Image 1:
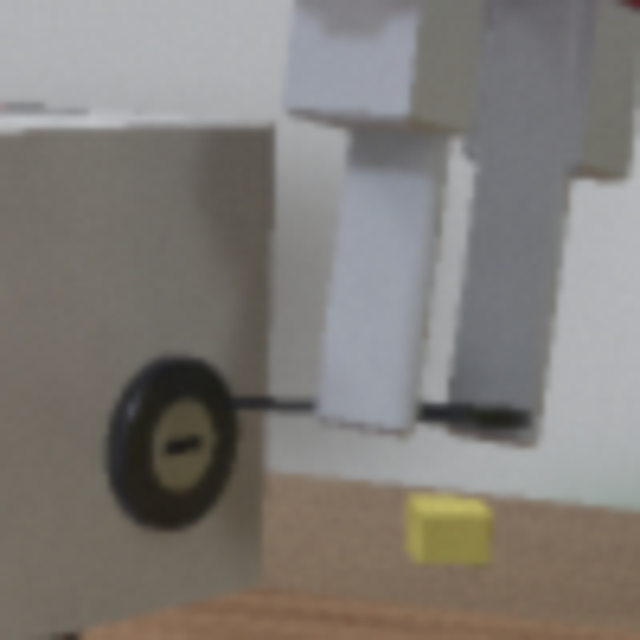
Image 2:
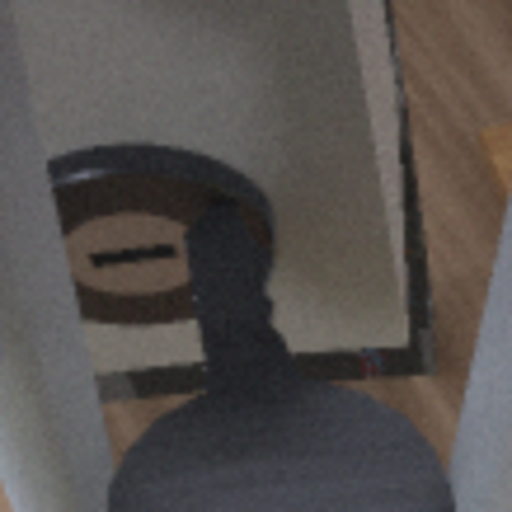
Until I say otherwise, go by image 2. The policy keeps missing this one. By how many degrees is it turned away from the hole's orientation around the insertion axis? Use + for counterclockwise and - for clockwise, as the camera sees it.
-9°

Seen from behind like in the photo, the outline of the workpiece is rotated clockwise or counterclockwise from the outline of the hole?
clockwise

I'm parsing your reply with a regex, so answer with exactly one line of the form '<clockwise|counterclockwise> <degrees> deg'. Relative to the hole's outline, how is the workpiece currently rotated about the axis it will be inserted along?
clockwise 9 deg

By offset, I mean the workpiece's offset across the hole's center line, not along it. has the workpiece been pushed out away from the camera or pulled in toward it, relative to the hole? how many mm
pulled in toward the camera, 7.8 mm

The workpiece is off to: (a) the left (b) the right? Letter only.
b

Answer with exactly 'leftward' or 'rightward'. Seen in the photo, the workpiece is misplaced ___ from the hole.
rightward

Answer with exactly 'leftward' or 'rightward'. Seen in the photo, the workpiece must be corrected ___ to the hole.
leftward

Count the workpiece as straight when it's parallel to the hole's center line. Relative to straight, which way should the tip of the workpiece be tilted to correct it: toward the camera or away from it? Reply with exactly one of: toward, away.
toward

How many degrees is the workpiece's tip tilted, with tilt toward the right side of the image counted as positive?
-8°
